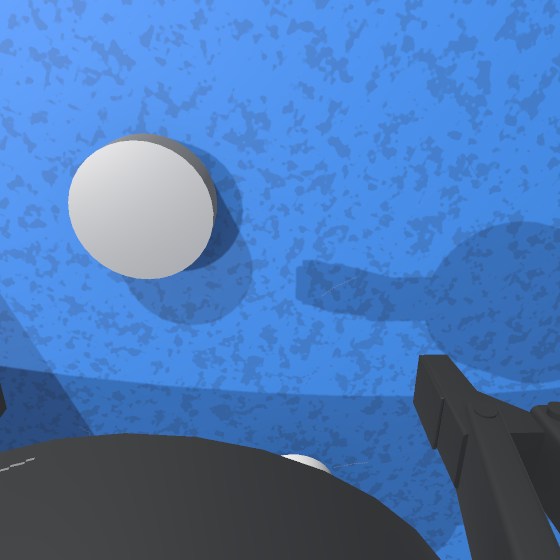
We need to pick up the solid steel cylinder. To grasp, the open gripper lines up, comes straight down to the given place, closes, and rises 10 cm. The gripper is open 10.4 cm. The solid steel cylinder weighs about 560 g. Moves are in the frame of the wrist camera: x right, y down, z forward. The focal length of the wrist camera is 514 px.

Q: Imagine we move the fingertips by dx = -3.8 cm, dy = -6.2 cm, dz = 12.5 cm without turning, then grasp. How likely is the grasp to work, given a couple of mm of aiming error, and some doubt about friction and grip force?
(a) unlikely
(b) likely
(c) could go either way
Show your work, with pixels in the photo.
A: Open fingertips: (62, 207) and (273, 206)
Their height above the table: 0.4 cm
Way in: clear.
The fingers overlap it by 1.6 cm from their tips.
Width at the pads: 6.6 cm
Once gripped, the pads press on it head-on.
Weight: about 560 g
Center of mass: (146, 207), 0.2 cm horizontally from the middle of where it's gripped
The pads can hold that.
Answer: b

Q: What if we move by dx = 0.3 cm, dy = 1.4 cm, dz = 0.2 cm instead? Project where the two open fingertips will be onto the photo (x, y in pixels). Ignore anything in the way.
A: (16, 439) and (424, 433)
